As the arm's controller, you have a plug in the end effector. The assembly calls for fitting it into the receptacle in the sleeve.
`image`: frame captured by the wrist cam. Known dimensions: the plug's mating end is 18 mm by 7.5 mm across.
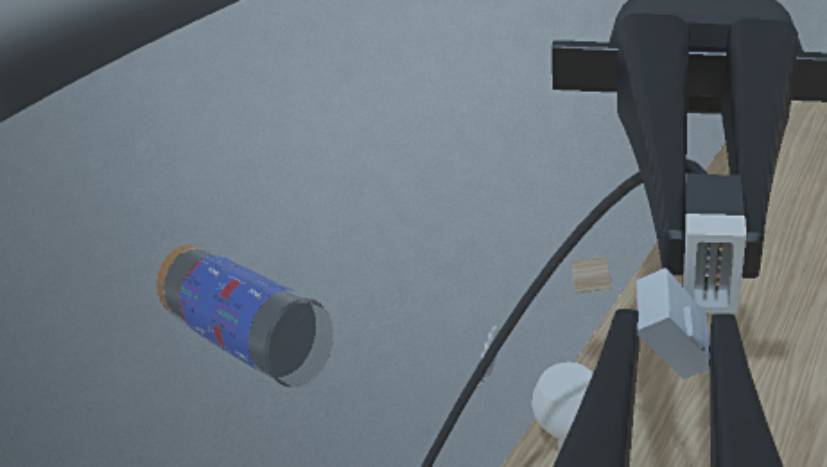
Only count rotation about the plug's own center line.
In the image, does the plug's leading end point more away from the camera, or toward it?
Away

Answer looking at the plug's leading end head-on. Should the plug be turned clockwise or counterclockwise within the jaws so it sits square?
Counterclockwise

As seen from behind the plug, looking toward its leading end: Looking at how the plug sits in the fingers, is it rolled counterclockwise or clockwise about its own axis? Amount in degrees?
31.6° counterclockwise

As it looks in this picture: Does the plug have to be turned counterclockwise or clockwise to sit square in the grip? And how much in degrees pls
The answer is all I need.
31.6° clockwise

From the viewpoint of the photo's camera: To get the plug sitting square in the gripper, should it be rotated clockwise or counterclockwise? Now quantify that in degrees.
31.6° clockwise
